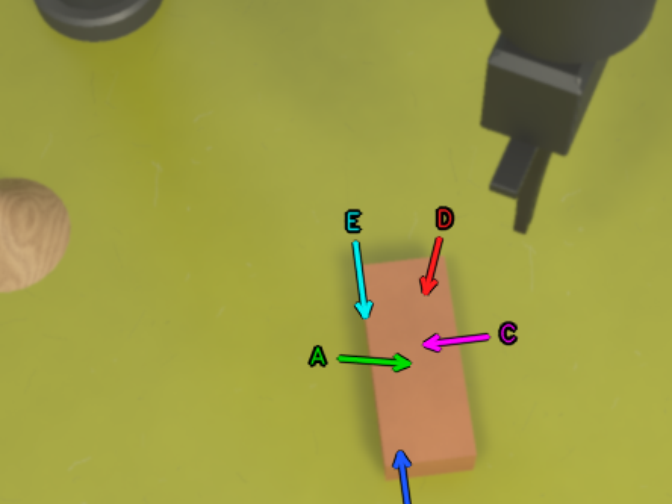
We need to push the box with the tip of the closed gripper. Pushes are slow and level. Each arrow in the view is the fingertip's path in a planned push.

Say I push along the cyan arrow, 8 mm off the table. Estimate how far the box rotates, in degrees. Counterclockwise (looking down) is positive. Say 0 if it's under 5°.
9
